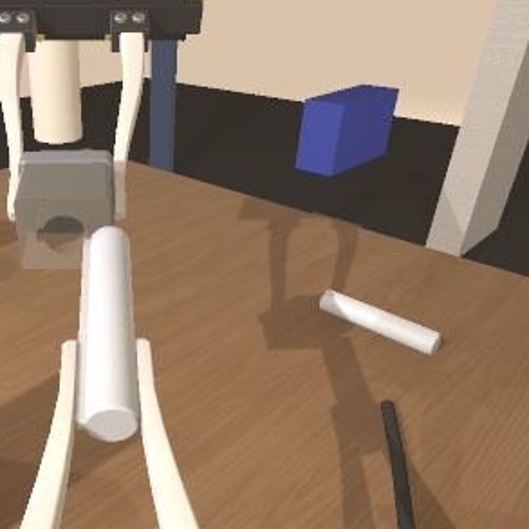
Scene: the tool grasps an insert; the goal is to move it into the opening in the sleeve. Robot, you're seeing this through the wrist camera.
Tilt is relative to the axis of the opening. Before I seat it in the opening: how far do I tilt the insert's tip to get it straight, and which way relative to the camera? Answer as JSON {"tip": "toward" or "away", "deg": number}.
{"tip": "away", "deg": 2}
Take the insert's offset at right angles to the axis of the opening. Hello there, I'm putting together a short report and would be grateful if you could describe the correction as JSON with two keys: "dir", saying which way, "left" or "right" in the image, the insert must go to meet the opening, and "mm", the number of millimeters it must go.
{"dir": "left", "mm": 15}
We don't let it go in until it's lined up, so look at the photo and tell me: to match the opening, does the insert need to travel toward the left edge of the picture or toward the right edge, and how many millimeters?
Toward the left edge, 15 mm
